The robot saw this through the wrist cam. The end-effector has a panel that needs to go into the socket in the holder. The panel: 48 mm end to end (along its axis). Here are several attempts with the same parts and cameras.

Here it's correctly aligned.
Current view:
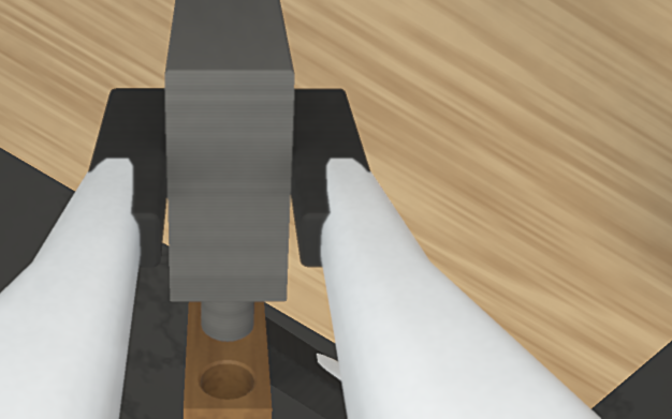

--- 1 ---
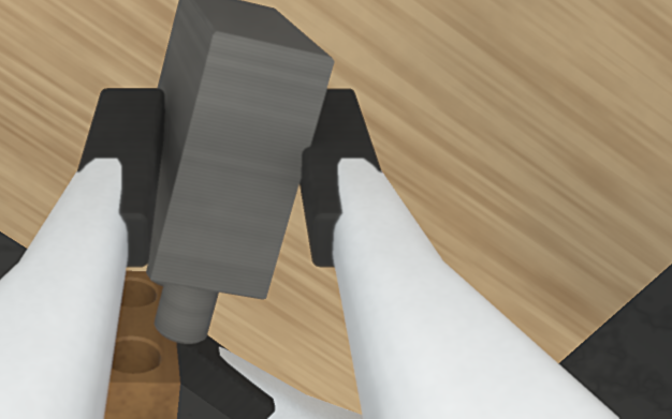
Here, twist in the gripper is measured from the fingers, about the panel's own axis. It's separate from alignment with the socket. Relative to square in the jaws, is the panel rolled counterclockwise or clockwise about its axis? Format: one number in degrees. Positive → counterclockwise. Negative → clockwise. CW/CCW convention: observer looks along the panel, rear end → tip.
8
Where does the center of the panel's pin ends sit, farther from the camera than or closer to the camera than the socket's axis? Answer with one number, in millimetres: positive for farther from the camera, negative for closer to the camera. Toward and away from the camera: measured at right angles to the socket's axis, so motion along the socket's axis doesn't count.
0.3
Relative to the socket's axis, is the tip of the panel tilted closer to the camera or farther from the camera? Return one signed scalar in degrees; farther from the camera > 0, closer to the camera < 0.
-6
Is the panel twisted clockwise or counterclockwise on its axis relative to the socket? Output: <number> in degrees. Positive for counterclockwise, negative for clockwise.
2
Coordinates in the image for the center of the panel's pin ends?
(174, 303)
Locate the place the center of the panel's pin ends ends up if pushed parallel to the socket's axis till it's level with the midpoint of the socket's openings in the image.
(172, 322)
